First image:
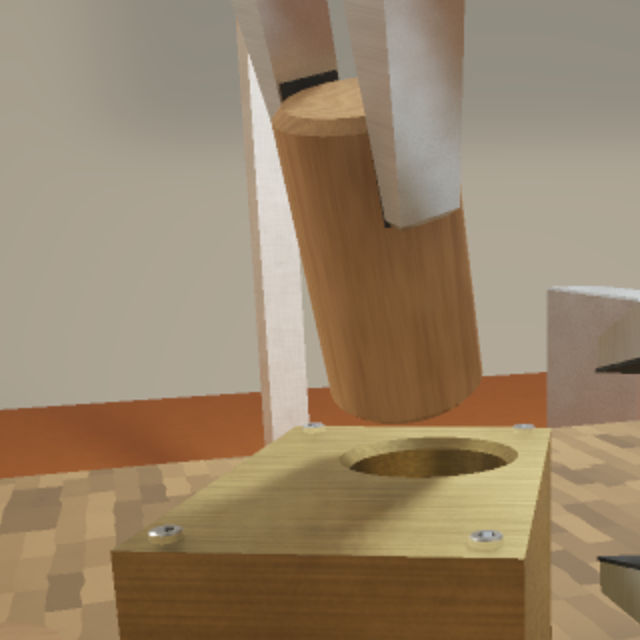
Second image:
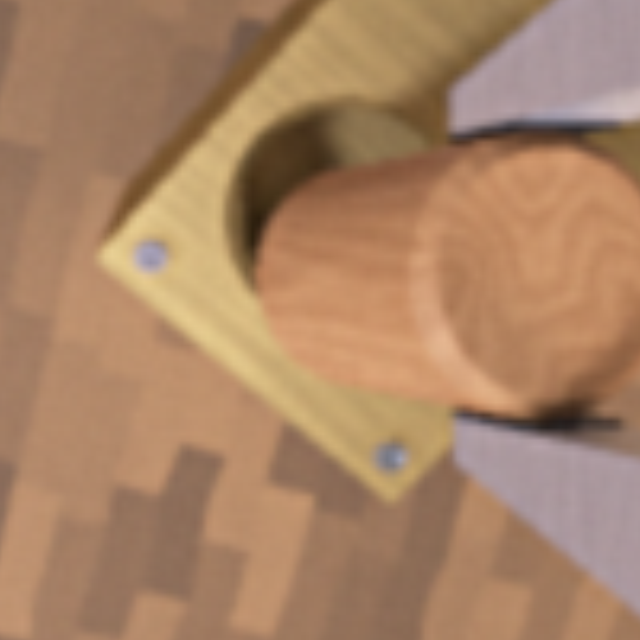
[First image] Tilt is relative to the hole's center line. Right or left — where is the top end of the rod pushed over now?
It is pushed over to the left.
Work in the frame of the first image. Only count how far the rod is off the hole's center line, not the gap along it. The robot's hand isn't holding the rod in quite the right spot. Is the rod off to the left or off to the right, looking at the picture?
It's off to the left.
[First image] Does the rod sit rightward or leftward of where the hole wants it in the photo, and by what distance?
Leftward, 3.5 mm
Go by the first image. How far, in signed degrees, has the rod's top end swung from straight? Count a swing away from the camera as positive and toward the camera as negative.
-20.9°
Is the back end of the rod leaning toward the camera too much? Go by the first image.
Yes
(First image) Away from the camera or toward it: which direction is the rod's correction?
Toward the camera.
